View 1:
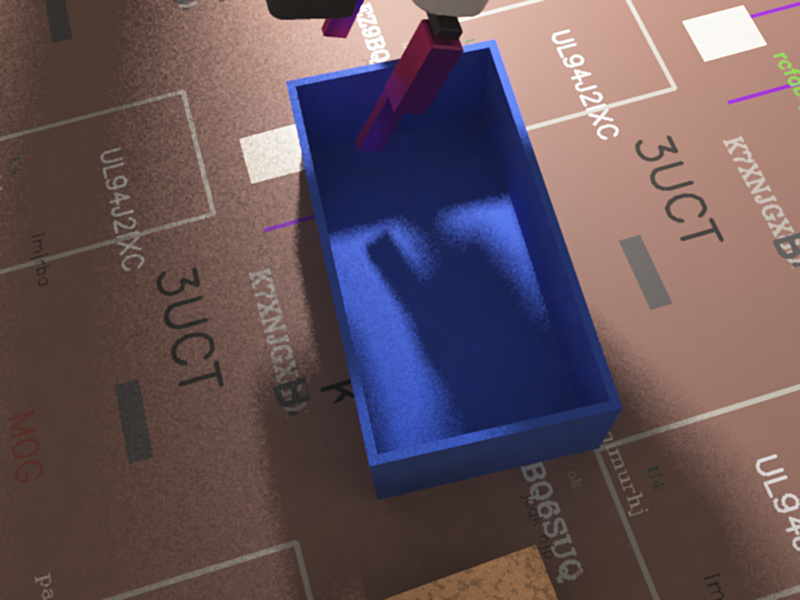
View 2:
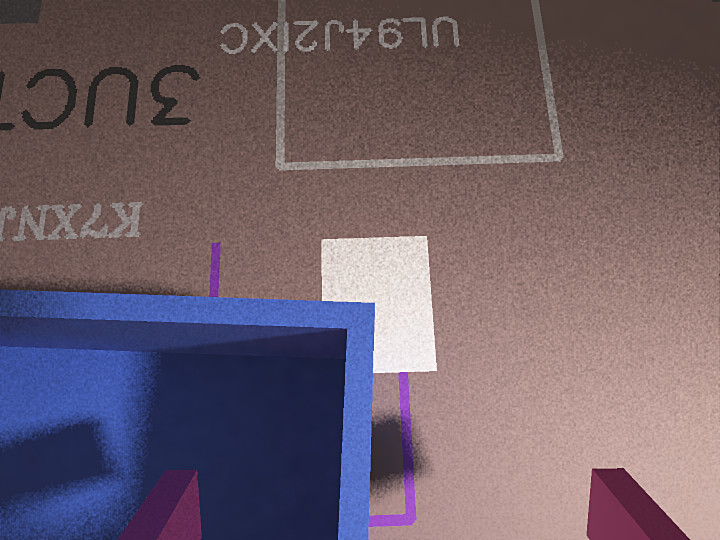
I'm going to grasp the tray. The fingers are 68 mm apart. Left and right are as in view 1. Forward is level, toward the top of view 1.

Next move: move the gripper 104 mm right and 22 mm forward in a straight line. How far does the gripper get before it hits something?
About 51 mm
